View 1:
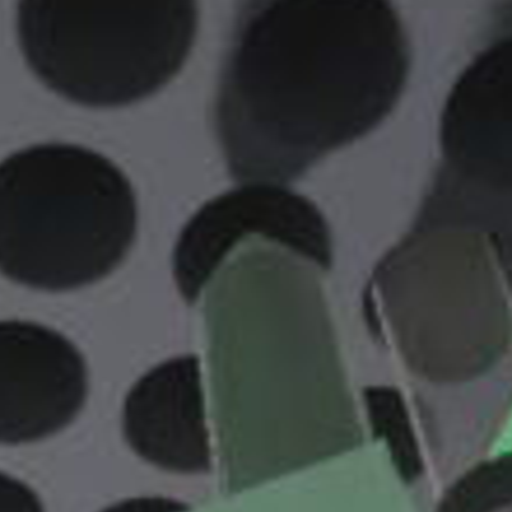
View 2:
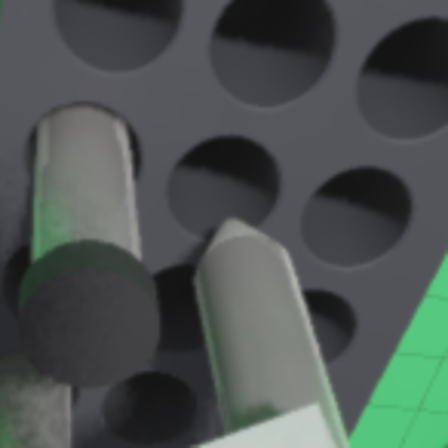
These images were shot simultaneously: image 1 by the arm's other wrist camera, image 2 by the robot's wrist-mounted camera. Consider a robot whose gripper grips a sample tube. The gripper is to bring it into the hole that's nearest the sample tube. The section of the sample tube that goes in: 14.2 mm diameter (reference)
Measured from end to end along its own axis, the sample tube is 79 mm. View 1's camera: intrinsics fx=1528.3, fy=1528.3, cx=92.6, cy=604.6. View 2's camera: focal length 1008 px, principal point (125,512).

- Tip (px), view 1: (253,248)
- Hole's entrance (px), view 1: (253,258)
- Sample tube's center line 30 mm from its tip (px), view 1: (284,413)
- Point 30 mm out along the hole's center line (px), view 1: (291,429)
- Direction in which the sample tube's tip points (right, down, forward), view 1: [-0.02, -0.68, 0.74]
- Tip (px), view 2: (231,228)
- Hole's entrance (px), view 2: (224,191)
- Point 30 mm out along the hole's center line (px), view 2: (249,300)
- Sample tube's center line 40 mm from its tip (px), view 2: (275,401)
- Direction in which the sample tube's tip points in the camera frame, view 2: [-0.07, -0.74, 0.67]
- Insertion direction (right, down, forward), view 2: [-0.05, -0.71, 0.70]
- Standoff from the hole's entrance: 4.3 mm
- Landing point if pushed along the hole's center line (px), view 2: (227,215)
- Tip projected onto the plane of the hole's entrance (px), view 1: (248,226)

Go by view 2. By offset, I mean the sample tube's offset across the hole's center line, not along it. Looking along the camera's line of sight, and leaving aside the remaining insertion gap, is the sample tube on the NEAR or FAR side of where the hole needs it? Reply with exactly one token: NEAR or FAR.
FAR

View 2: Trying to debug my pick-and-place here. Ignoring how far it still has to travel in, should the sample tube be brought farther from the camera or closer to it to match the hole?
Closer

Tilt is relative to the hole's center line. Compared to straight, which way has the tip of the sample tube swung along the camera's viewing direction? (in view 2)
Toward the camera

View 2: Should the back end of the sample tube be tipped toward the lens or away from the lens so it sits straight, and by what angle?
Toward the lens, 3°

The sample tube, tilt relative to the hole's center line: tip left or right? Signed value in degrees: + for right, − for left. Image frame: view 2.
-1

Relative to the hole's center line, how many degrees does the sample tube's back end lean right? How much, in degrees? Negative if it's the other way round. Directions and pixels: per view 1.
-1
